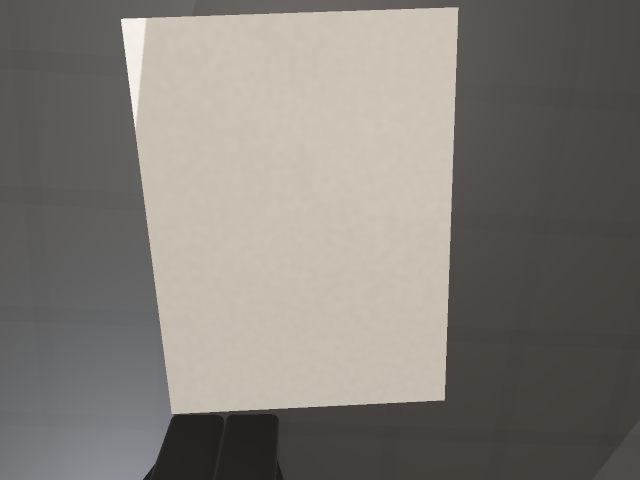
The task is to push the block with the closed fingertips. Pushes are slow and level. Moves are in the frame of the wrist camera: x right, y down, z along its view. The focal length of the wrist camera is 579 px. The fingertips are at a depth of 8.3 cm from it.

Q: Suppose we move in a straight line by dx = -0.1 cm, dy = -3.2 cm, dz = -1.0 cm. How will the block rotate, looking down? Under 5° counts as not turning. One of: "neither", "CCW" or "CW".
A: CW
